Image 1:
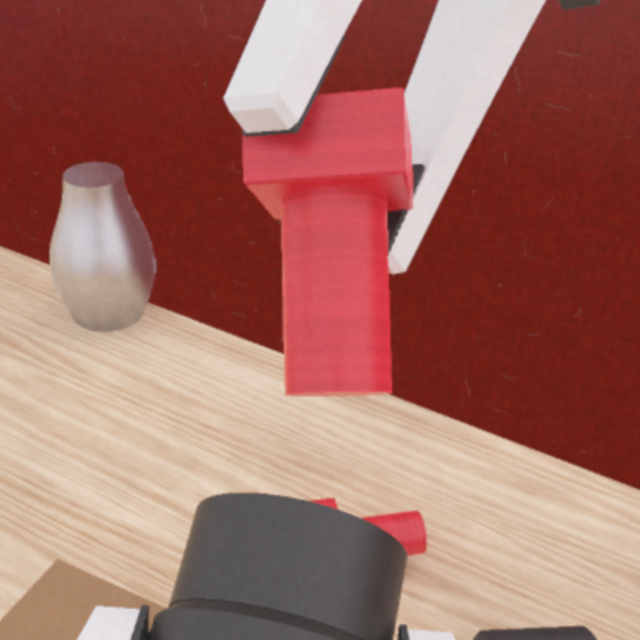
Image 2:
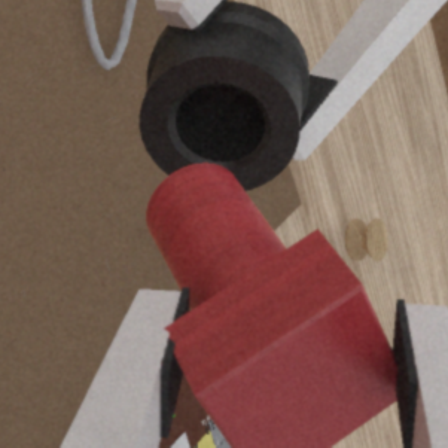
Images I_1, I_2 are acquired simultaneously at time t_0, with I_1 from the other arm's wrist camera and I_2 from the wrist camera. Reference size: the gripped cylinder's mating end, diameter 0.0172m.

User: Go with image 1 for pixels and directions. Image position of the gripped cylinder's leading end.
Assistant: [338, 394]

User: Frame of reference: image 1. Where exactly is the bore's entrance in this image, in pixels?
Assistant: [300, 536]

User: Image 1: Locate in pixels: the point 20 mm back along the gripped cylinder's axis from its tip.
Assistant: [335, 271]

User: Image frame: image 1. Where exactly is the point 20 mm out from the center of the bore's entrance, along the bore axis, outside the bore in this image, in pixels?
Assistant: [327, 416]

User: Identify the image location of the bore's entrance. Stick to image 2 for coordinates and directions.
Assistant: [219, 127]

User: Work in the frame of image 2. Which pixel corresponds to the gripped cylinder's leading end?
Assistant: [193, 206]

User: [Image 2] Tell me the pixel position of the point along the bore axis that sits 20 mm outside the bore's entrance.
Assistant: [208, 188]

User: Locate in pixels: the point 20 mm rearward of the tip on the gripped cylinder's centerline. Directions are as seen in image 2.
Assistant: [238, 277]

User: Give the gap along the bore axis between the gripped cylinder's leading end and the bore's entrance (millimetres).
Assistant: 25

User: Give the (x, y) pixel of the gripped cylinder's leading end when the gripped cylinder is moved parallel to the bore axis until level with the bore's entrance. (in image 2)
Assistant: [209, 128]

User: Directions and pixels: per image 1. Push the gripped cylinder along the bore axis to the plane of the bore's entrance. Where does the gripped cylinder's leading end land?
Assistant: [304, 541]

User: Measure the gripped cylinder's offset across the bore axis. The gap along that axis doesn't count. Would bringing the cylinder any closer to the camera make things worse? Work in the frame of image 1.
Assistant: No

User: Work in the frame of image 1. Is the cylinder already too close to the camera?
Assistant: No

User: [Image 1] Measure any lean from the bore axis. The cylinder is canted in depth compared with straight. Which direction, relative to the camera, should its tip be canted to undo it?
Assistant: Toward the camera

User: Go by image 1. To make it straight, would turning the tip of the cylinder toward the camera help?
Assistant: Yes

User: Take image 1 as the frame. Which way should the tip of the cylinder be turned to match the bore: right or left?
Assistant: Left

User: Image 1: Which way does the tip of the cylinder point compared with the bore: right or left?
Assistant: Right
